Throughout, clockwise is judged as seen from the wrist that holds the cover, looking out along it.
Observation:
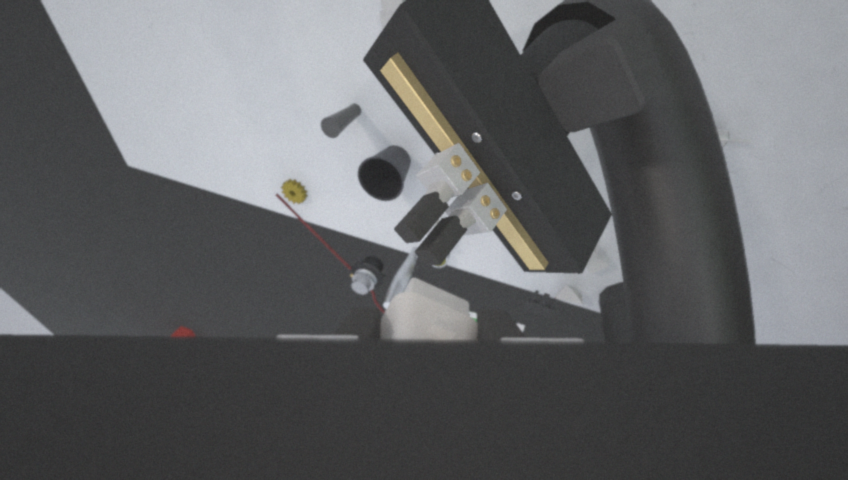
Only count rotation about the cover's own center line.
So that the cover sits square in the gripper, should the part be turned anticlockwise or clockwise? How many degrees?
anticlockwise, 25 degrees

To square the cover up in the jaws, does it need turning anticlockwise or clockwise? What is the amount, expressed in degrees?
anticlockwise, 25 degrees

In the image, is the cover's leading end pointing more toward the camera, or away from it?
away
